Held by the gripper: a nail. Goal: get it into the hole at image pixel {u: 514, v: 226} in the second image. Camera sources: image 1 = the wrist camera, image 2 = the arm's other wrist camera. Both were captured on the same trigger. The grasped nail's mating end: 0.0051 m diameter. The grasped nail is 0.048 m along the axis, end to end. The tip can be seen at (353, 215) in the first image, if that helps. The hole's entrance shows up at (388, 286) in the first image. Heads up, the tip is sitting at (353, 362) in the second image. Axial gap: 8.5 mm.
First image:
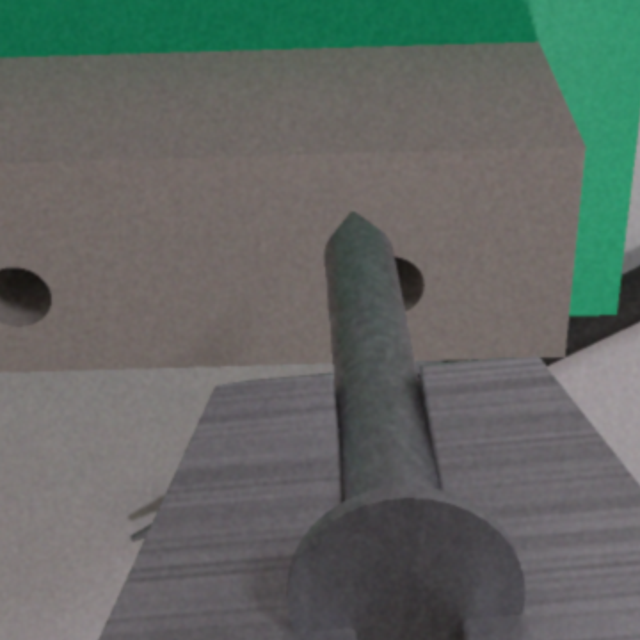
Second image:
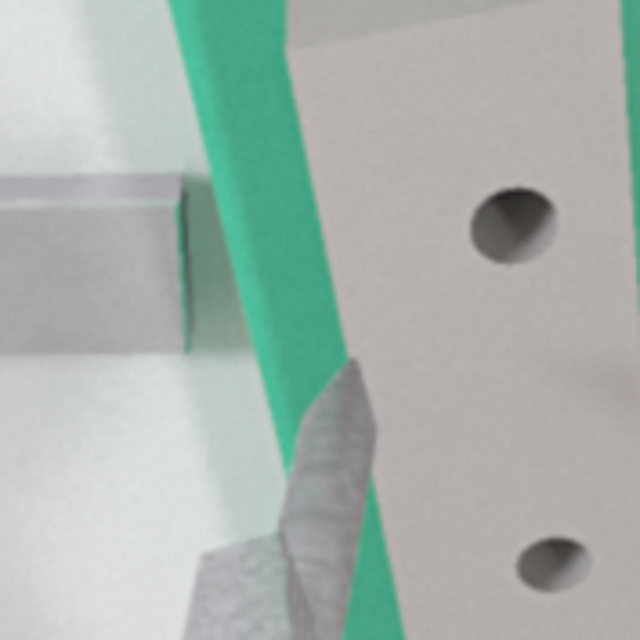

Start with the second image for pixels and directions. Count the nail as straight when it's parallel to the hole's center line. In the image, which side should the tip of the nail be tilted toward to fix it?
Left
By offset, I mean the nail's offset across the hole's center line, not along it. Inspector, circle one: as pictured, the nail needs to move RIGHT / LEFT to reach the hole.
Right
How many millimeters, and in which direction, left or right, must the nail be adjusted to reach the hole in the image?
12.3 mm, right
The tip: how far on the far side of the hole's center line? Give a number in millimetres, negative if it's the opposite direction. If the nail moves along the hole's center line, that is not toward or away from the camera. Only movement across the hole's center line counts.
4.2
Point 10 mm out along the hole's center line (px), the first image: (399, 353)
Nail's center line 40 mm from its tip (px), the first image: (392, 502)
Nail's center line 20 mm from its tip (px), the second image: (313, 554)
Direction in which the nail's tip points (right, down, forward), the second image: [0.21, -0.64, 0.74]
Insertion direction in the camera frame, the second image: [0.08, -0.62, 0.78]
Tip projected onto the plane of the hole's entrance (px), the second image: (351, 299)
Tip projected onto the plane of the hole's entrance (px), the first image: (346, 164)
